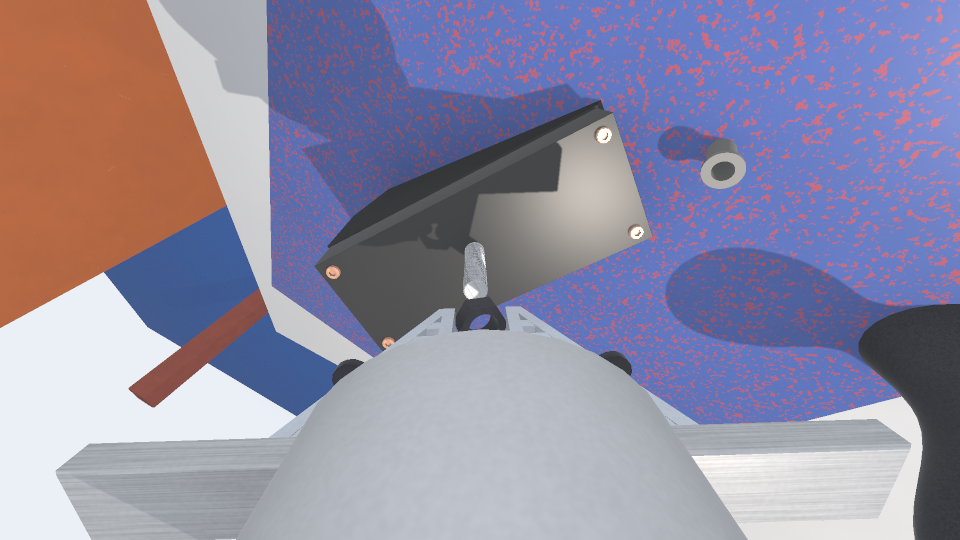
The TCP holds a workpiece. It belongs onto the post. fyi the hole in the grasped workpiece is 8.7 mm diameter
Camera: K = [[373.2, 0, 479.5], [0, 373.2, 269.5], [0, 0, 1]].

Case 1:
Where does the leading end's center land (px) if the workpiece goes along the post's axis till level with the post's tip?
(476, 300)
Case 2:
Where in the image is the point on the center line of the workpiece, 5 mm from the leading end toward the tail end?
(482, 324)
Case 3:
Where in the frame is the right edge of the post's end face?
(487, 290)
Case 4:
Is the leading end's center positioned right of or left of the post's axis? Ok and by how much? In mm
right, 0.2 mm
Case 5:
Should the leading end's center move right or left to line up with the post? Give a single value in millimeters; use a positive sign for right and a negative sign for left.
-0.2
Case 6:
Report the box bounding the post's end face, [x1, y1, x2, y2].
[463, 280, 487, 301]
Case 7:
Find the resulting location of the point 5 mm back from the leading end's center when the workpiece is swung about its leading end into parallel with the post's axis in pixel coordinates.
(477, 326)
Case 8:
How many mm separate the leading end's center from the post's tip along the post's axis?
9.5 mm
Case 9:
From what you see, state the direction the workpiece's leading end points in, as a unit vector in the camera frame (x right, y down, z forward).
[-0.30, -0.36, 0.89]
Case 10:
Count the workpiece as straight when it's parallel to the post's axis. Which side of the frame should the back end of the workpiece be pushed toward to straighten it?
Left
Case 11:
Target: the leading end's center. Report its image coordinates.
(476, 316)
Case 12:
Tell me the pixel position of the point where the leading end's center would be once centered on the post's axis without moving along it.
(476, 307)
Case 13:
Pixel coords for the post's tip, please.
(475, 291)
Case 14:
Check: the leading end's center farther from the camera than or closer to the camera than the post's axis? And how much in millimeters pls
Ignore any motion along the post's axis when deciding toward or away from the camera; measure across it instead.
farther, 3.4 mm
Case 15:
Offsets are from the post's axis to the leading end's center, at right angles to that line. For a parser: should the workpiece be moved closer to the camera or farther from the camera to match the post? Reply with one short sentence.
It should be moved closer to the camera.
